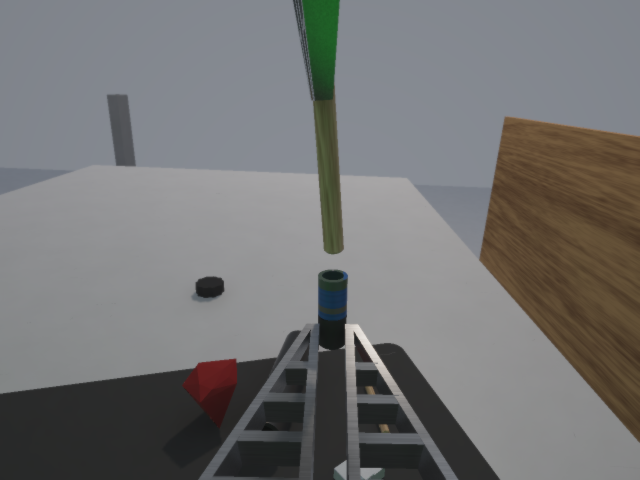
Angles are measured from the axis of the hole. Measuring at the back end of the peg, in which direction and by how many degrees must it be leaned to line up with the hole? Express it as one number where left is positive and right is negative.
-4°

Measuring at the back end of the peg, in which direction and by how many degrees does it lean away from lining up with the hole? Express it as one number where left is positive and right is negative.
+4°

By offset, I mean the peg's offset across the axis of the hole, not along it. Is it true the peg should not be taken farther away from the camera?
No
